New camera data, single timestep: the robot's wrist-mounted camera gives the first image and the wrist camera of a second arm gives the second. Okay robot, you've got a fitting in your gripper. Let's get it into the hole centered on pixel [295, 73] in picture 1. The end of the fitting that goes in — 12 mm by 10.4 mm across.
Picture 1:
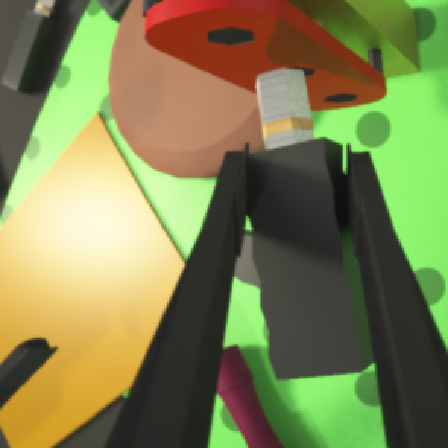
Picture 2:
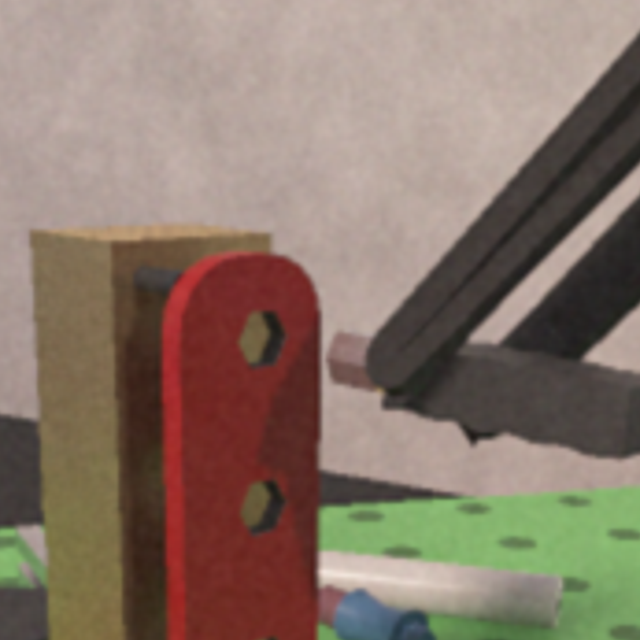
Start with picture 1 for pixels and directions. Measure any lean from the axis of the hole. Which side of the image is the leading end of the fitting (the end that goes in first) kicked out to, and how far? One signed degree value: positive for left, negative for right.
6.8°
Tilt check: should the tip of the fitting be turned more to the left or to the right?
right
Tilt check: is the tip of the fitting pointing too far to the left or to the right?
left
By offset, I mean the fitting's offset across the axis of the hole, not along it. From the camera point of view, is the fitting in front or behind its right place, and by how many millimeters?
In front, 33 mm
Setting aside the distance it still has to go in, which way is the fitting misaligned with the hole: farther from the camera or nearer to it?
Nearer
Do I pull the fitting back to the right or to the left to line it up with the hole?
right
